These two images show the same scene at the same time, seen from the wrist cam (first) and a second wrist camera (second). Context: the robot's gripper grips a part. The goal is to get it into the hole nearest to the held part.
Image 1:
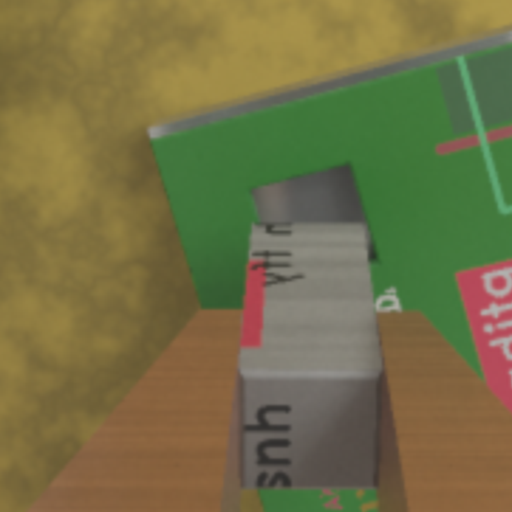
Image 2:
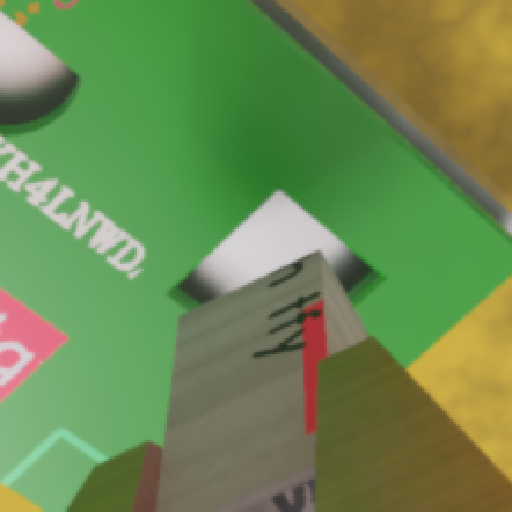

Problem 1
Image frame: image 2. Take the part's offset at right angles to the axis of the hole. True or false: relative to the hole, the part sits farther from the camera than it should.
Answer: False
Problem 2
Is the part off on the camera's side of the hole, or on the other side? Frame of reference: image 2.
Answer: the camera's side
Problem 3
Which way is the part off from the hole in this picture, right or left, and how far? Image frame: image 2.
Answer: Left, 0.6 mm
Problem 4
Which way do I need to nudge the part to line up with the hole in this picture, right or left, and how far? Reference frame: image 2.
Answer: Right, 0.6 mm
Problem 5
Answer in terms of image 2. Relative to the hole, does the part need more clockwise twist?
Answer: No.
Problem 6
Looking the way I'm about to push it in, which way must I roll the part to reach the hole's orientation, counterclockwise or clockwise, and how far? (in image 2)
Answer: Counterclockwise, 17°.
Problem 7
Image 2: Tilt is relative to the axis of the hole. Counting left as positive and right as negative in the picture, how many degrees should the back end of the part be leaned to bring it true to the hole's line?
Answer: -7°
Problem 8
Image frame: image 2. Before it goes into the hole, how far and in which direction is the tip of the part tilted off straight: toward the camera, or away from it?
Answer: 8° away from the camera
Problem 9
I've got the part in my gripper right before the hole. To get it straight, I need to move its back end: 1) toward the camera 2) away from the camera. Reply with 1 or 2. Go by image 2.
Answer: 2
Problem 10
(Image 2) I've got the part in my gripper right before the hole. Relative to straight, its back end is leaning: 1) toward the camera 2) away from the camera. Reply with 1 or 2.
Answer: 1
